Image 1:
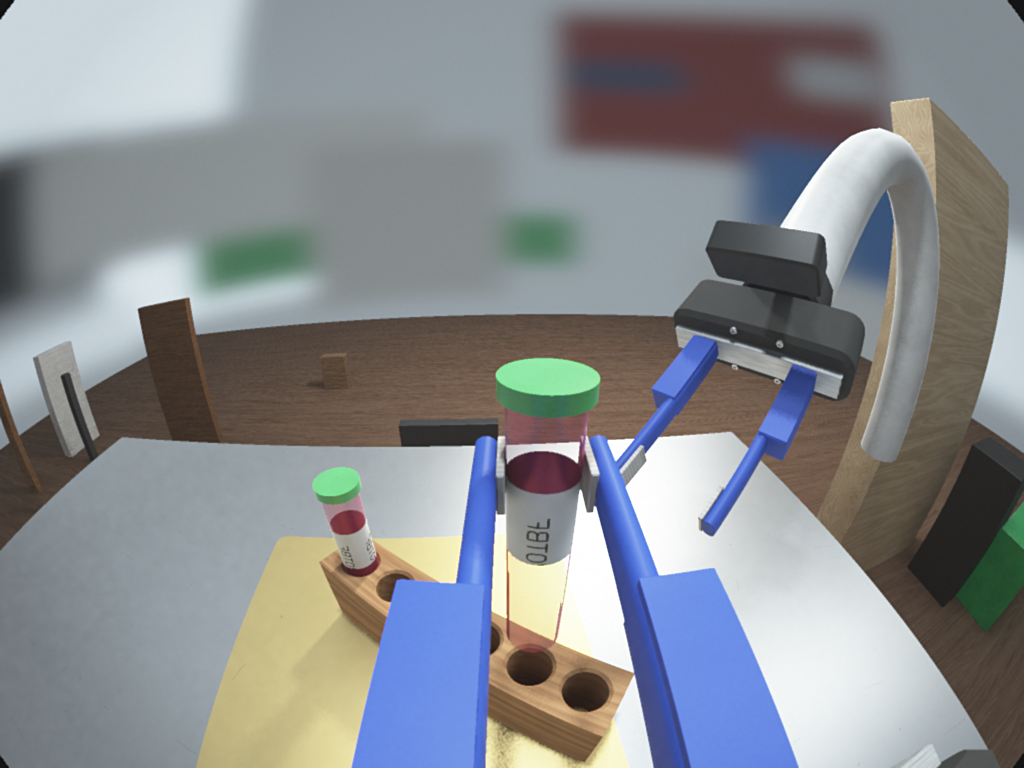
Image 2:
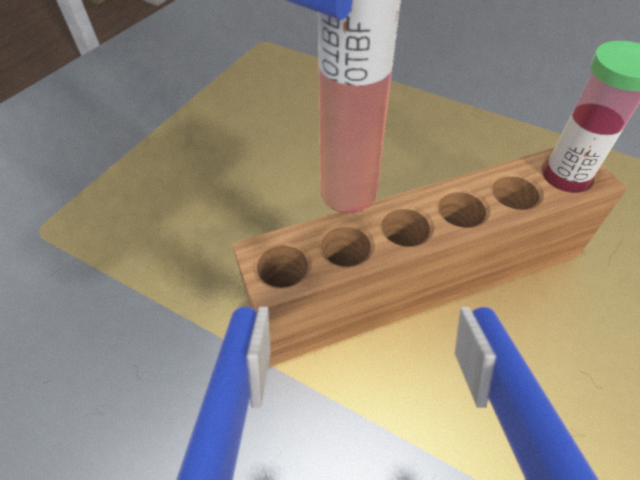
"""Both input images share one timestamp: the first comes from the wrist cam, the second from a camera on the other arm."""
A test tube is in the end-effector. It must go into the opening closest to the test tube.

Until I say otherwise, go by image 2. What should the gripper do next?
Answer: It's lined up and straight, so slide it straight in.
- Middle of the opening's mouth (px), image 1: (529, 665)
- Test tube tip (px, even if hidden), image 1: (532, 631)
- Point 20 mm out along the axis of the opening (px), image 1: (531, 648)
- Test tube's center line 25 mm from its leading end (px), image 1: (535, 601)
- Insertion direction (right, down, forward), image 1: [0.00, 0.92, 0.39]
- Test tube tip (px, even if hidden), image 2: (348, 193)
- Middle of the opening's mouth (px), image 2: (346, 243)
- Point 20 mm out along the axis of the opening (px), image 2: (347, 217)
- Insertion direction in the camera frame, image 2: [0.01, 0.60, 0.80]
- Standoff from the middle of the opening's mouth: 36.2 mm
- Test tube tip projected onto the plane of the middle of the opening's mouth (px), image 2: (345, 243)
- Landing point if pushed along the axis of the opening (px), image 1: (529, 665)
